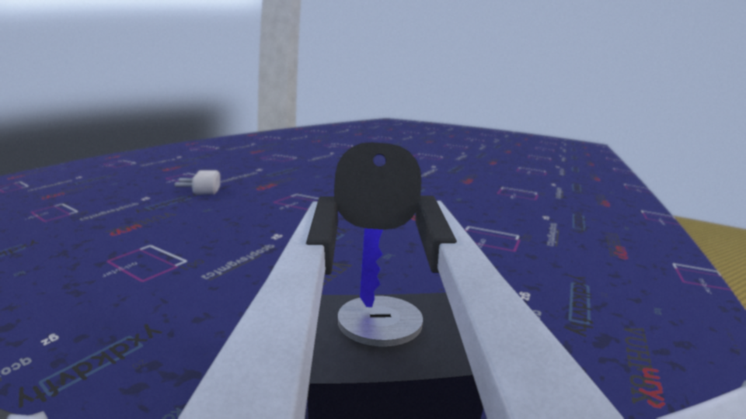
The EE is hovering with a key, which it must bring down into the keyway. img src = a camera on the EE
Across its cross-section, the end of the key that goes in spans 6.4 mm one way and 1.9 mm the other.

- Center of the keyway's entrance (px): (380, 315)
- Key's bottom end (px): (369, 306)
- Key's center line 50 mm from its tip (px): (380, 149)
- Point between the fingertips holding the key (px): (376, 209)
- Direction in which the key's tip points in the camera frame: [-0.07, 1.00, -0.02]
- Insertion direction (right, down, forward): [-0.05, 0.96, 0.26]
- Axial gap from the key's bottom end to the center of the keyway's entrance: 1.7 mm
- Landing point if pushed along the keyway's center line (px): (368, 311)
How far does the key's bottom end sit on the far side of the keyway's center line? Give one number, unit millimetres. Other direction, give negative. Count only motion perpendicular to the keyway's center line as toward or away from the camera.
2.5
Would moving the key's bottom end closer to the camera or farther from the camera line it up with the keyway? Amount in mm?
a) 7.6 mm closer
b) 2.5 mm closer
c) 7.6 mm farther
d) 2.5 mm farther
b
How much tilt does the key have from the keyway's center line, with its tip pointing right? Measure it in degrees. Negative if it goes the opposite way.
-1
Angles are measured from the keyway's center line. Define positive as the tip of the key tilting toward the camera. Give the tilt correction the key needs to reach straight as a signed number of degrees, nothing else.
-16
